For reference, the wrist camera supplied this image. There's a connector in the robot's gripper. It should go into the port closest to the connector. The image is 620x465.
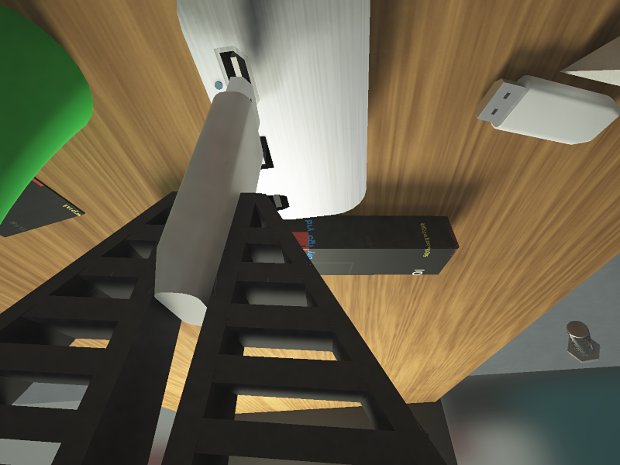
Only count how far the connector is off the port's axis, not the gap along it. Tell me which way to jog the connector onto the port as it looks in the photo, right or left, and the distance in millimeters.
Left, 2.6 millimeters
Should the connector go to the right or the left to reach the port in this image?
The left
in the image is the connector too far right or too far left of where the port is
too far right
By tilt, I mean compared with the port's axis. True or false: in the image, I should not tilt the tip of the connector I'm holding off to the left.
False
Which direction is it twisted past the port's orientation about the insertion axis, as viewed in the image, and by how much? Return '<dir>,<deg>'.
clockwise,5
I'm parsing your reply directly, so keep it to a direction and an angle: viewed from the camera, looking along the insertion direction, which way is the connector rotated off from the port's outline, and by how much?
clockwise 5°
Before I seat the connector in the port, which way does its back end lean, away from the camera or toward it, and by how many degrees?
Away from the camera, by 5 degrees.
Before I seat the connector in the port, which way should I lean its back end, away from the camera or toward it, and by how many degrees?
Toward the camera, by 5 degrees.
